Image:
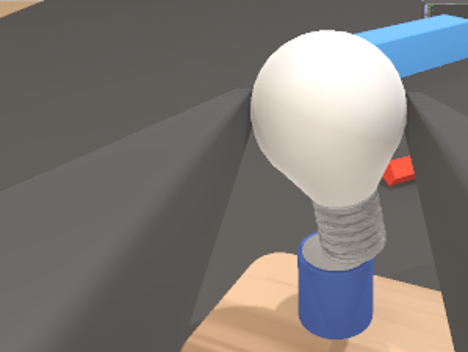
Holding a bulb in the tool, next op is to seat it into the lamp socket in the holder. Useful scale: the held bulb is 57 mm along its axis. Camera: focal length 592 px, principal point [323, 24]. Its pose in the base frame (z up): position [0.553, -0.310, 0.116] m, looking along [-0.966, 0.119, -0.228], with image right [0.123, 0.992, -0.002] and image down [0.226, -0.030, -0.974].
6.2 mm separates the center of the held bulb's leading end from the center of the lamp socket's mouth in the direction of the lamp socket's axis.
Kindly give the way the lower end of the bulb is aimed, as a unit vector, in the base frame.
[-0.06, 0.18, -0.98]
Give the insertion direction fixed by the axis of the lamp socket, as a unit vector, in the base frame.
[0.00, 0.00, -1.00]
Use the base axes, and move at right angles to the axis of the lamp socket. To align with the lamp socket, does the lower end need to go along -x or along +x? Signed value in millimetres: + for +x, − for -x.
-7.0
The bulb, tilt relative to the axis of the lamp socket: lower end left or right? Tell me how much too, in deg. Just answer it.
Right, 10°
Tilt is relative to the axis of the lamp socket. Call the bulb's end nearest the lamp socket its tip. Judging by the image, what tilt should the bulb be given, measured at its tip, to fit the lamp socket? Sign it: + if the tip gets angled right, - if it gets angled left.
-10°
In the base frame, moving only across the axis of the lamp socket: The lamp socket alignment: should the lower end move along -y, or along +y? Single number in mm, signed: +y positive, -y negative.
-3.6
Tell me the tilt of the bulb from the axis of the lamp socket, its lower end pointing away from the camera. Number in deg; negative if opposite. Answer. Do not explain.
5
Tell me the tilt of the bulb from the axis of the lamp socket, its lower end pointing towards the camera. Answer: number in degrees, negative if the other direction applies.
-5
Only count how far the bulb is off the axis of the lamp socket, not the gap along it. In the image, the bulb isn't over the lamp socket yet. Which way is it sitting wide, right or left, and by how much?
Right, 4.7 mm
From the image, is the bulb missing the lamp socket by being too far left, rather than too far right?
No
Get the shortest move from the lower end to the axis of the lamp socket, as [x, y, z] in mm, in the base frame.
[-7.0, -3.6, 0.0]
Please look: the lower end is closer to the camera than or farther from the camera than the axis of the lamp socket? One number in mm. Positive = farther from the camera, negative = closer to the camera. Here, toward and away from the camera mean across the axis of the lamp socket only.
-6.4
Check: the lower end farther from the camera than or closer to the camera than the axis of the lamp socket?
Closer
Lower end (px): [353, 243]
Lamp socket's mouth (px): [335, 249]
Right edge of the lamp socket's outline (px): [369, 250]
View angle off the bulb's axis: 52°
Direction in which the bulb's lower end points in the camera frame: [0.17, 0.94, 0.30]
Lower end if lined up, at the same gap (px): [335, 228]
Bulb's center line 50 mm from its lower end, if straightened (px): [355, 54]
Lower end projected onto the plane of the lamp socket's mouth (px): [353, 264]
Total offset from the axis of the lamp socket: 7.9 mm
